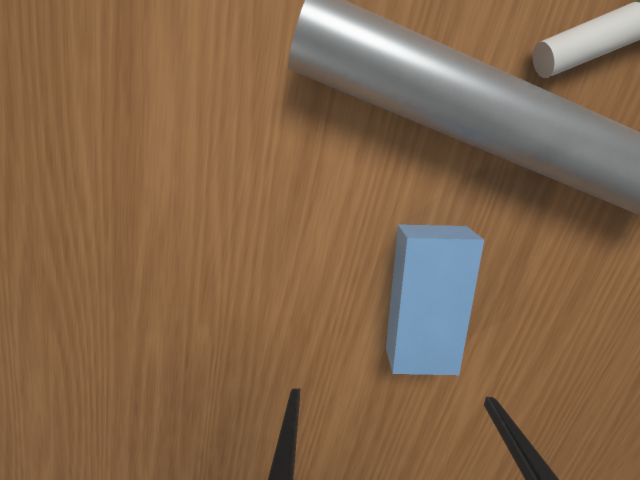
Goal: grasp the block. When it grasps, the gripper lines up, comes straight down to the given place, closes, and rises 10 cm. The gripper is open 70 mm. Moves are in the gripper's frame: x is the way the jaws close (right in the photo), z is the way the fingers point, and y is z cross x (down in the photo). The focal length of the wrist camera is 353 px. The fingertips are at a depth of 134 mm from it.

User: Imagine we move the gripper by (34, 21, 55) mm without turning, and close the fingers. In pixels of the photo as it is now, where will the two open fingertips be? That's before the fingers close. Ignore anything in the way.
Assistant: (367, 351) and (494, 357)

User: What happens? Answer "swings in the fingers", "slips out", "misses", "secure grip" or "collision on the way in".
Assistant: misses
